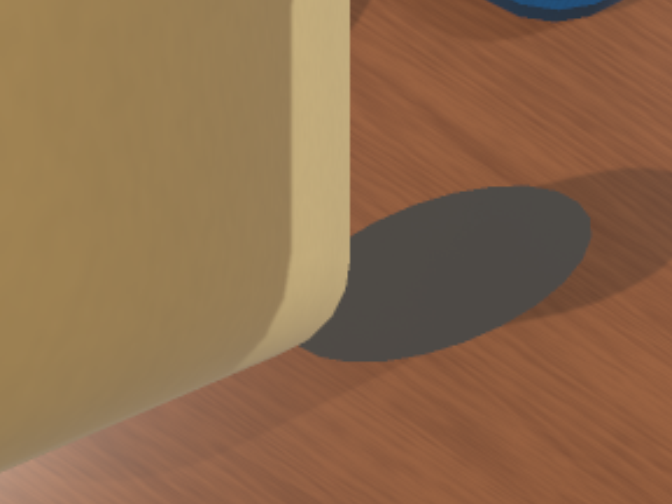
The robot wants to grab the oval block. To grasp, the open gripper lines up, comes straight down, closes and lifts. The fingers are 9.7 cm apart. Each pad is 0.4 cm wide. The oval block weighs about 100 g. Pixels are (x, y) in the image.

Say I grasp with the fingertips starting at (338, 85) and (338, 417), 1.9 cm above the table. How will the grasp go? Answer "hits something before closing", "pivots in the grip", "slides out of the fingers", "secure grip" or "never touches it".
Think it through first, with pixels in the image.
Way in: clear.
The fingers overlap it by 2.6 cm from their tips.
Width at the pads: 2.7 cm
Once gripped, the pads press on it about 25° from head-on.
Weight: about 100 g
Center of mass: (442, 272), 3.1 cm horizontally from the middle of where it's gripped
The pads can hold that.
Answer: secure grip
